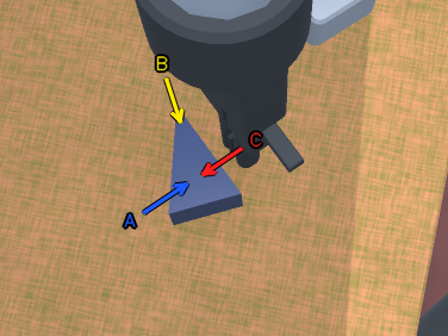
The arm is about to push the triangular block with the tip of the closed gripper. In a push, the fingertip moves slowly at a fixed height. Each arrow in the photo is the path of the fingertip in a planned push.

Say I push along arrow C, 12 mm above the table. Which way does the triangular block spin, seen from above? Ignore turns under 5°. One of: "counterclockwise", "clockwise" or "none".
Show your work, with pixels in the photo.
The push goes from (241, 148) to (203, 173).
In the photo, it goes mostly left.
The center of mass is at (197, 177).
The push's line passes through the center of mass.
Pushing left, through the center of mass, slides it with almost no turn.
Answer: none
